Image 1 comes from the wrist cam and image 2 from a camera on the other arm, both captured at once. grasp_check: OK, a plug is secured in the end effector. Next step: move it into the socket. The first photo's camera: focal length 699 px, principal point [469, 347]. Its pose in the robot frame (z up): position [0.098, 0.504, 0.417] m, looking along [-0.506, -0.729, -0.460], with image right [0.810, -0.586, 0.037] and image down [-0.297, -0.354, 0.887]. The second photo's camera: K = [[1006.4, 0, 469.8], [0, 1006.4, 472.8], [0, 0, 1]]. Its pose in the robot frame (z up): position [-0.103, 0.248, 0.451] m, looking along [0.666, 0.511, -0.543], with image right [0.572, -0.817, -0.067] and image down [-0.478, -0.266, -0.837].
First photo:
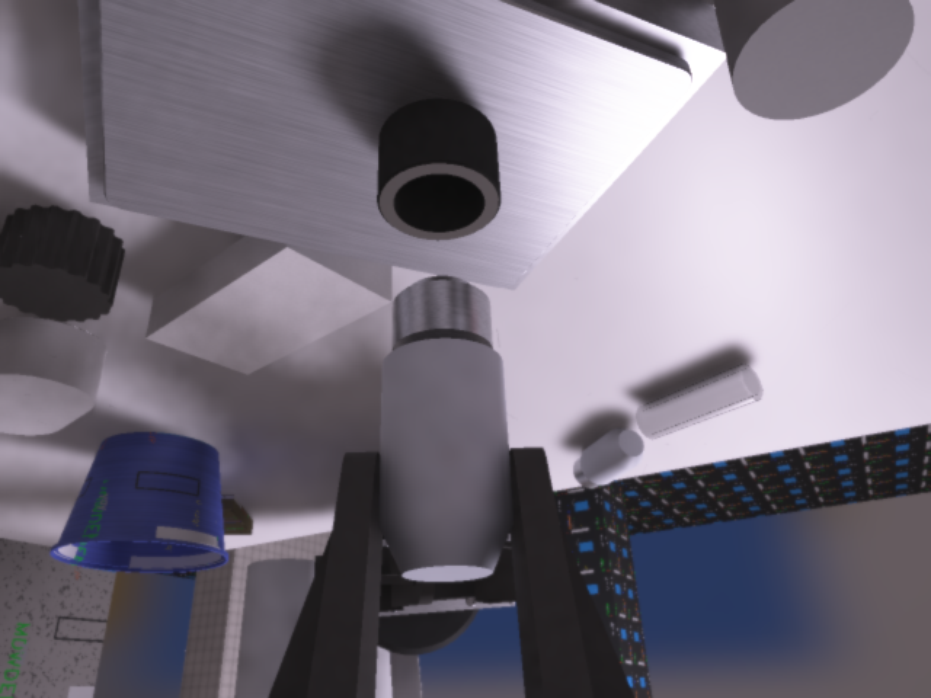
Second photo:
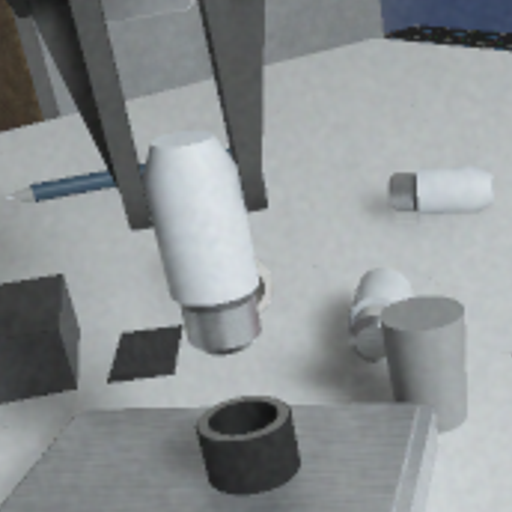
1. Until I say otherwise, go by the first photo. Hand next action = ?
It's lined up and straight, so guide it straight in.
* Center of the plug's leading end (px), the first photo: [441, 294]
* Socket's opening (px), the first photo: [439, 204]
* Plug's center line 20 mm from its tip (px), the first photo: [443, 400]
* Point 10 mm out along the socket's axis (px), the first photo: [440, 248]
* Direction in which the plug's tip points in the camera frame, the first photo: [-0.04, -0.89, 0.46]
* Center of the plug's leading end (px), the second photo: [227, 344]
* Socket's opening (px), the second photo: [243, 417]
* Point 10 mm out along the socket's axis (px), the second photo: [235, 381]
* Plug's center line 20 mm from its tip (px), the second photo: [209, 262]
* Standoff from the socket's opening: 19.7 mm
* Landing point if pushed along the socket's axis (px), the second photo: [243, 417]
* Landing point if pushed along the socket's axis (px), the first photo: [439, 204]
